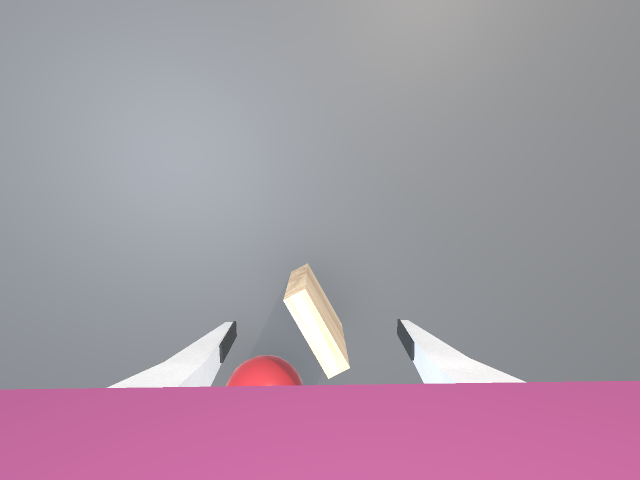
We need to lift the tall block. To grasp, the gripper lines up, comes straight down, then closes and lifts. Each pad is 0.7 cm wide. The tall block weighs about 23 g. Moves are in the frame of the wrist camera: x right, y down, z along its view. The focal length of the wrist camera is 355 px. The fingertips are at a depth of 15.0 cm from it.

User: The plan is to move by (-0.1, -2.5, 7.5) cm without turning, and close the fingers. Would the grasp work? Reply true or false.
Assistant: false
